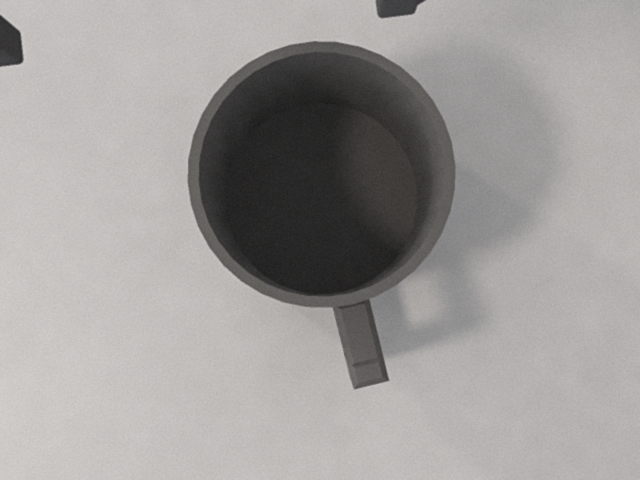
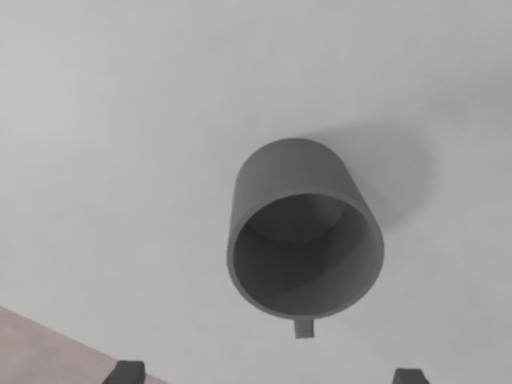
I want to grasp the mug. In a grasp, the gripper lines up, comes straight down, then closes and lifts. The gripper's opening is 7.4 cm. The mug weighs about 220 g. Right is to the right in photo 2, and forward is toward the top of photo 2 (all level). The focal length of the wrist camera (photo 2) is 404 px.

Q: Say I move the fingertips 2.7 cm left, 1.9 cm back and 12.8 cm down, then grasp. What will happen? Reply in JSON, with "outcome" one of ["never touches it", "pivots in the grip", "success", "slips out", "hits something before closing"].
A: {"outcome": "success"}
